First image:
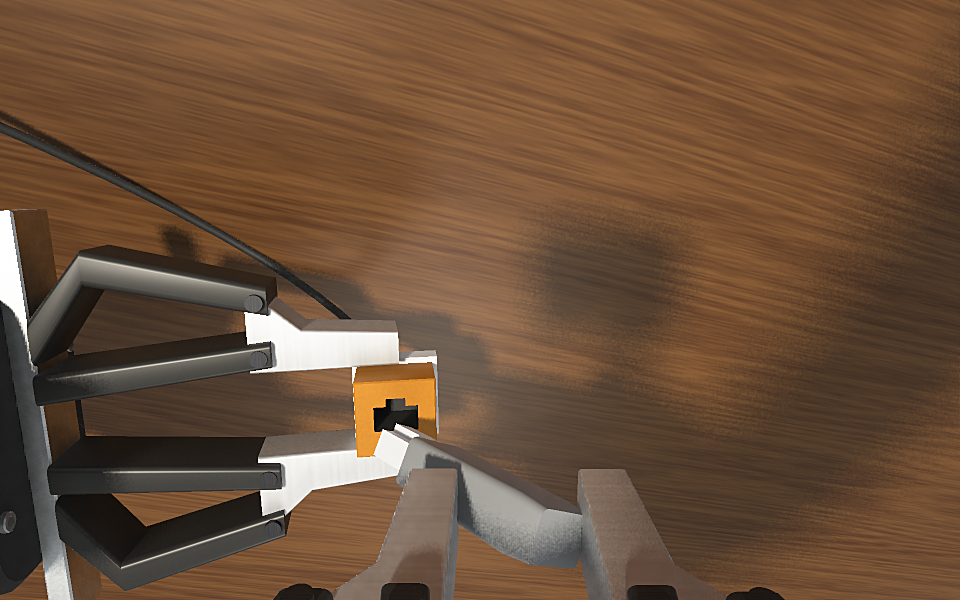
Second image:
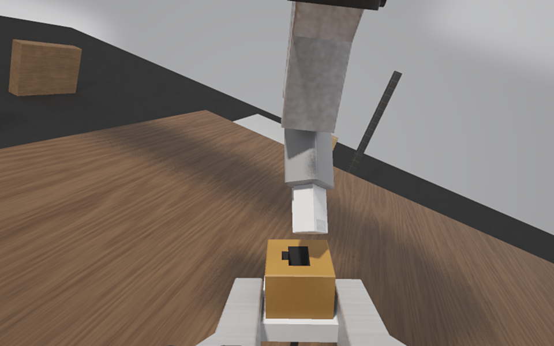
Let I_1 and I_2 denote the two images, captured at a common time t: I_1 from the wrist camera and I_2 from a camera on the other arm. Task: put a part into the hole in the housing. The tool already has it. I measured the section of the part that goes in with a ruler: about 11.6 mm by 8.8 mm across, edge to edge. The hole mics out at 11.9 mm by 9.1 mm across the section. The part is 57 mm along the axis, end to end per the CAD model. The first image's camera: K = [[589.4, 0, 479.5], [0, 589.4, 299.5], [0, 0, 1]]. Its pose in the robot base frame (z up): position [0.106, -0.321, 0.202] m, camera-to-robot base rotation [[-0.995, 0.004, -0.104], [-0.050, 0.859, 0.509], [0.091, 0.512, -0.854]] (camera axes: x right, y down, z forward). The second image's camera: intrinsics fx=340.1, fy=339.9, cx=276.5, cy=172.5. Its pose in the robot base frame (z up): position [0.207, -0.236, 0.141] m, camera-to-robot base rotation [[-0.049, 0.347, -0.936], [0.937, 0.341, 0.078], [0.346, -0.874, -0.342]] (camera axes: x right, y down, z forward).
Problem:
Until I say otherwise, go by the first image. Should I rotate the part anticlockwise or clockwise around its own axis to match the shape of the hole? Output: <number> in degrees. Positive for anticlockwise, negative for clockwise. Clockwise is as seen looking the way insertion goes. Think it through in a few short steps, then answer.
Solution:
Across its tip, its midline runs from [389, 462] to [401, 429]
Matched to the hole, that would run from [396, 461] to [395, 429]
So it's rolled about 27° clockwise
Answer: +27

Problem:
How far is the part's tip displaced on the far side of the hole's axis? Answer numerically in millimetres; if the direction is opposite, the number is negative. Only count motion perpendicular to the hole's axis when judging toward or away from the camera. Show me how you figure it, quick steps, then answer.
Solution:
The first image: tip at [395, 445], hole at [396, 418]
The second image: tip at [311, 233], hole at [298, 255]
Let g be the gap along the axis, d the offset away from the first image's camera, and s the offset to the right in the first image
s ≈ 0.0 mm
In the first image it looks 6.8 mm out along the axis: 0.37 g + 0.93 d = 6.8
In the second image it looks 7.2 mm out along the axis: 0.85 g + 0.53 s = 7.2
Solving: g = 8.5 mm, d = 3.9 mm
Answer: +3.9

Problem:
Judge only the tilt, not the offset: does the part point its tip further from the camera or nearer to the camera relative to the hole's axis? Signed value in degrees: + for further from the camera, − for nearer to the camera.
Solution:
+3

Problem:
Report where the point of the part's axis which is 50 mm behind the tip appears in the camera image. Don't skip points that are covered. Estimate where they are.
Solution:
[534, 524]

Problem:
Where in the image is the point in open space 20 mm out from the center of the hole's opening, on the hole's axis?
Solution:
[395, 450]

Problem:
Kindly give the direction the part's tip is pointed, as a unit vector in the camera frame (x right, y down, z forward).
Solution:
[-0.64, -0.11, 0.76]

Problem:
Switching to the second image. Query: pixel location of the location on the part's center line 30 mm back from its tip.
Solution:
[308, 143]

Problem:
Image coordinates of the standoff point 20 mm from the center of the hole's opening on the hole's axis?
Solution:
[299, 199]

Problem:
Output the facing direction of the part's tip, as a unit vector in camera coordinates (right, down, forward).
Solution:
[0.01, 0.97, -0.23]

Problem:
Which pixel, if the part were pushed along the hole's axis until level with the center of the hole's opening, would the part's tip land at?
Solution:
[310, 256]

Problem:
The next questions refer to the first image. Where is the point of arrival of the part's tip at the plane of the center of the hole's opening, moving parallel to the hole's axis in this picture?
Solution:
[395, 432]
